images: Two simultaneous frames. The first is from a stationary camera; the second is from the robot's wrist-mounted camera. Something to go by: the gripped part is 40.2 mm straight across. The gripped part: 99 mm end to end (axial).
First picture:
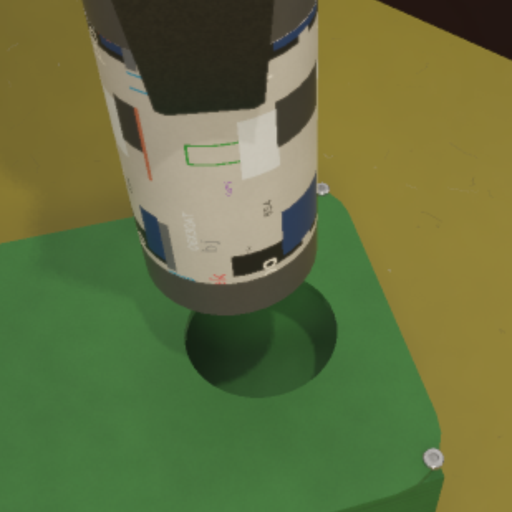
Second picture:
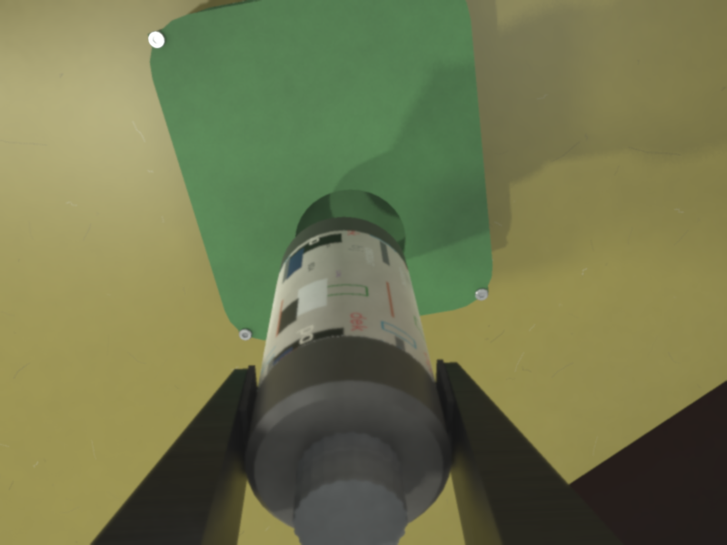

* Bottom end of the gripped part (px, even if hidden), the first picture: (232, 250)
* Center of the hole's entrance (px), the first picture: (261, 330)
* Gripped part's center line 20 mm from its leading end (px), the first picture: (225, 191)
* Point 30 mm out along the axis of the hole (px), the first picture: (255, 260)
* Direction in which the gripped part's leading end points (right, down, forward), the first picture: [0.00, 0.68, 0.73]
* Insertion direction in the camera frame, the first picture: [0.00, 0.68, 0.73]
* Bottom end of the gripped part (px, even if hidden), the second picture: (344, 274)
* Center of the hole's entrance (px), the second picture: (350, 242)
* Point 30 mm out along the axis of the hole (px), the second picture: (352, 278)
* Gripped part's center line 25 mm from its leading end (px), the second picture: (345, 312)
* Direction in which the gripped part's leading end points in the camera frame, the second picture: [-0.04, -0.44, 0.90]
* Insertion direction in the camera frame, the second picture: [-0.04, -0.44, 0.90]
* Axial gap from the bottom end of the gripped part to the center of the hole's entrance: 37.5 mm
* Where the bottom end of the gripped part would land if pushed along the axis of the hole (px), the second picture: (342, 229)
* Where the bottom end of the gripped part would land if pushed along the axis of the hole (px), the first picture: (242, 340)
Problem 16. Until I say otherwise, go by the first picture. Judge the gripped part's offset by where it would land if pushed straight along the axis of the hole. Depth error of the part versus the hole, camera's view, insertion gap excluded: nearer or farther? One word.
nearer
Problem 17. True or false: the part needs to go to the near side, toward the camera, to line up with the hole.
False
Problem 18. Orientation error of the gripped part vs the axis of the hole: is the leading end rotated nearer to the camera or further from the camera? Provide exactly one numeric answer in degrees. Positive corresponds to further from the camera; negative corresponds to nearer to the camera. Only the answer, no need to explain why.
0
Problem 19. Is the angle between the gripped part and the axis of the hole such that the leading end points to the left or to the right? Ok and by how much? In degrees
0°
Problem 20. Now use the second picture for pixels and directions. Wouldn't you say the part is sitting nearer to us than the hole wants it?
Yes
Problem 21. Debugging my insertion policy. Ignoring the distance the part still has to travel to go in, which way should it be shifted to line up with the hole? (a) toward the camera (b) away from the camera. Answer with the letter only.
b
